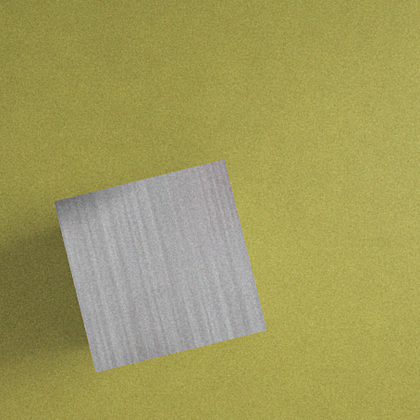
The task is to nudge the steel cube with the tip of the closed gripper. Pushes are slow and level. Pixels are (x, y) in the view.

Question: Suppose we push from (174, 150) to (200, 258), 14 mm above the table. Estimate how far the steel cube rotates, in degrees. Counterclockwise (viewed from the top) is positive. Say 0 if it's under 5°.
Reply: -36
